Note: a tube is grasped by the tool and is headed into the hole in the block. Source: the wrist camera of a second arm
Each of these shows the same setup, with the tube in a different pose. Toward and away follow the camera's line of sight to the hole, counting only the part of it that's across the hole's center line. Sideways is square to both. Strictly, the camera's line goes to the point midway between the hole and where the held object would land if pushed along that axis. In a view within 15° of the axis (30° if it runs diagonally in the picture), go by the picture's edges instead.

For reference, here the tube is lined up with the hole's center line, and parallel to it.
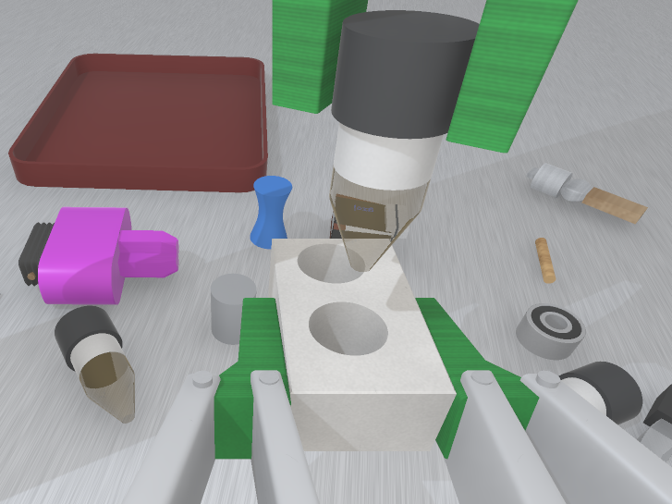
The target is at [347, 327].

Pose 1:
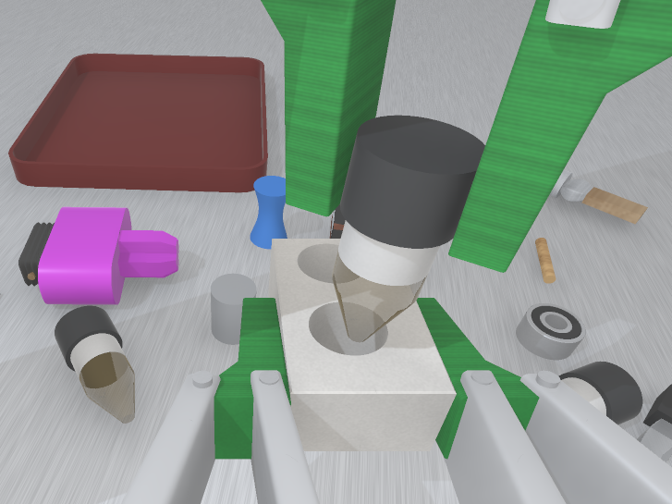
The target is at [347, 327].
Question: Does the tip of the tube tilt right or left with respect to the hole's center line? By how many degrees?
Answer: left, 4°
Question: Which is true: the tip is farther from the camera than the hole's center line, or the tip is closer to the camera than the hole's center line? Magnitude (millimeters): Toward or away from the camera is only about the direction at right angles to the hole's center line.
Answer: closer, 5.4 mm
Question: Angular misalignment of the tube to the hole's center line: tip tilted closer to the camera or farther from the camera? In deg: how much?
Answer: farther, 1°
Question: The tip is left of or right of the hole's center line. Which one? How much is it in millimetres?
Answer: right, 2.6 mm

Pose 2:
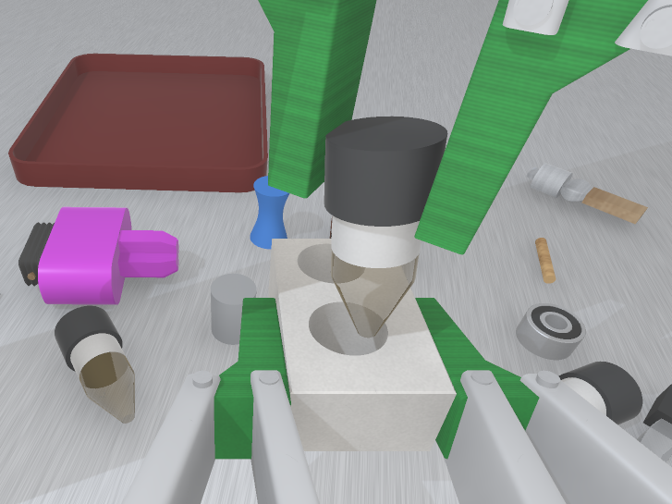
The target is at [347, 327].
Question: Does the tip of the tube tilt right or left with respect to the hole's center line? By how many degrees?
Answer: right, 7°
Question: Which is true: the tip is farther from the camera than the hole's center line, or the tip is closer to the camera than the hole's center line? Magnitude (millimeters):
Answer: closer, 0.7 mm
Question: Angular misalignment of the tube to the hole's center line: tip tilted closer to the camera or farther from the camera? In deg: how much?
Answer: closer, 4°
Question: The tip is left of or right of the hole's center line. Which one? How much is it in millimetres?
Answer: right, 5.0 mm

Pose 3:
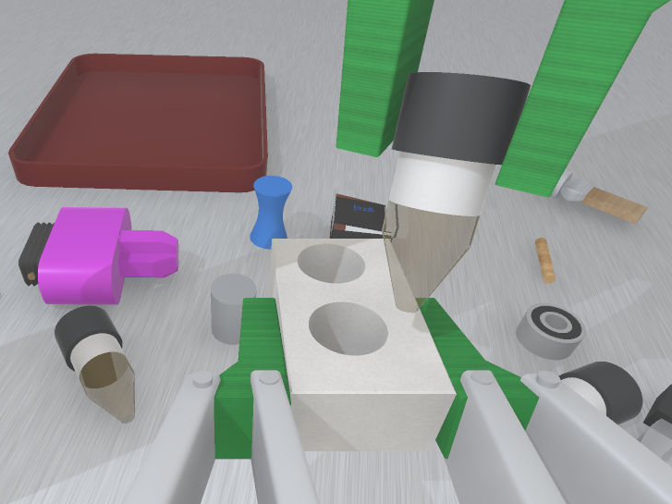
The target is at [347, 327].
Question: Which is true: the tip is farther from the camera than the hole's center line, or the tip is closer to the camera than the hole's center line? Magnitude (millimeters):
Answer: closer, 0.1 mm
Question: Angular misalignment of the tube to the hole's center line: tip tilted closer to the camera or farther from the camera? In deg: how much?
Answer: closer, 21°
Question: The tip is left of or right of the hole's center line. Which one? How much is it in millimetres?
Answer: right, 12.5 mm

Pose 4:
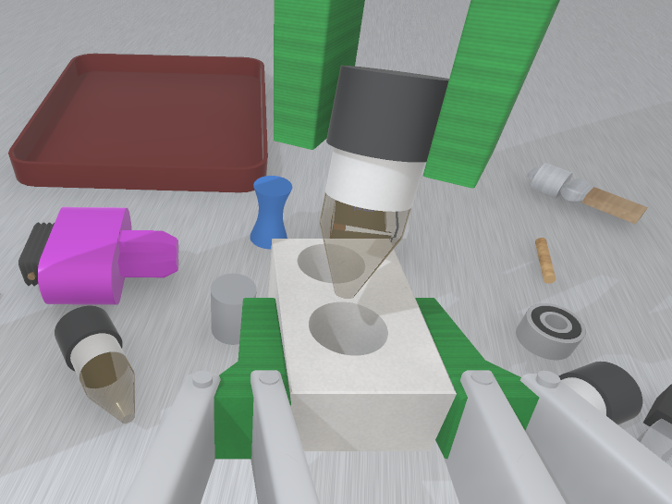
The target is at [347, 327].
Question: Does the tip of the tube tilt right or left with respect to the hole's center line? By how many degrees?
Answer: left, 2°
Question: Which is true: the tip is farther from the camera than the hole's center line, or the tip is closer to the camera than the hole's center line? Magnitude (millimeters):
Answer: farther, 0.6 mm
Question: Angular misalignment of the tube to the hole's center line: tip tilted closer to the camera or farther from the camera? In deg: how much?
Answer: closer, 14°
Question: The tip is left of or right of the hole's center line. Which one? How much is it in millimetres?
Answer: left, 2.5 mm

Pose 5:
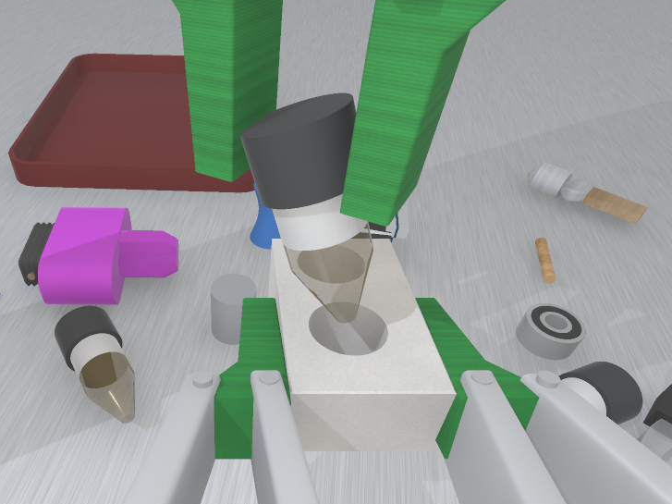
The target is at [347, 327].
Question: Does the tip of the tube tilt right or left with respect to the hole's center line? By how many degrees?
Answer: right, 21°
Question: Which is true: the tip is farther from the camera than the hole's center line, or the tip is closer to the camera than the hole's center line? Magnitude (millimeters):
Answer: closer, 3.1 mm
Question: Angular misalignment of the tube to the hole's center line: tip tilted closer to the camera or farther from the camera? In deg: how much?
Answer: closer, 4°
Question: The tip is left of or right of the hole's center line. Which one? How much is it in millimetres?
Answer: left, 0.9 mm

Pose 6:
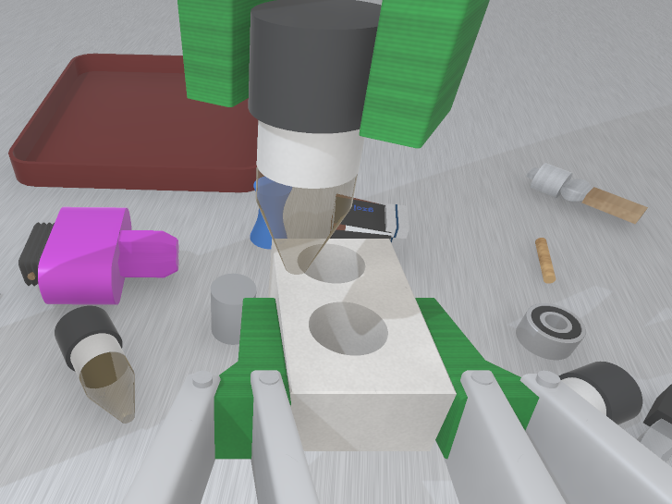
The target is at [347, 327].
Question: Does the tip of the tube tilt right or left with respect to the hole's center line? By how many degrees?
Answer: 0°
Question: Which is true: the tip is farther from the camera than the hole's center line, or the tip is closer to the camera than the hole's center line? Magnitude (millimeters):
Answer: closer, 8.3 mm
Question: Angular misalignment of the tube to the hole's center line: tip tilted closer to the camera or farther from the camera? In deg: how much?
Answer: 0°
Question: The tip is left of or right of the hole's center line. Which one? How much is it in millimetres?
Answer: left, 14.4 mm

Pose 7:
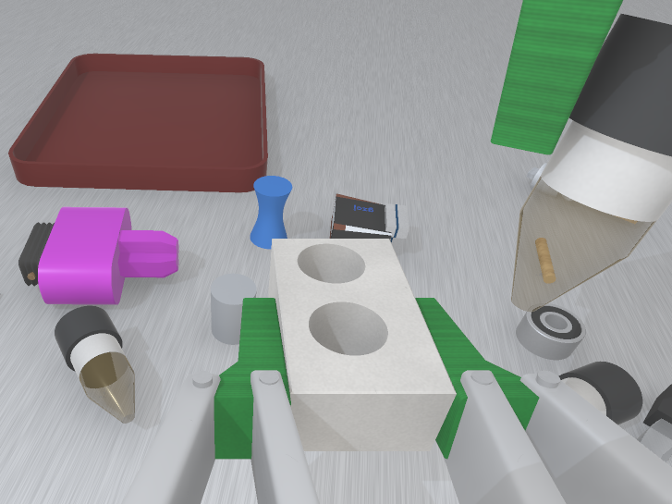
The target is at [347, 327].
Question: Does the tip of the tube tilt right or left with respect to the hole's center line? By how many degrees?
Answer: left, 8°
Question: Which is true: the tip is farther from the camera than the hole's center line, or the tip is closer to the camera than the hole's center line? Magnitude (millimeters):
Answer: closer, 1.5 mm
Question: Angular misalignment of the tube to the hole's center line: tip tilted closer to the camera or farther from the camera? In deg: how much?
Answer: closer, 9°
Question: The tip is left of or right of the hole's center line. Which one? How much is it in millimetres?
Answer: right, 34.1 mm
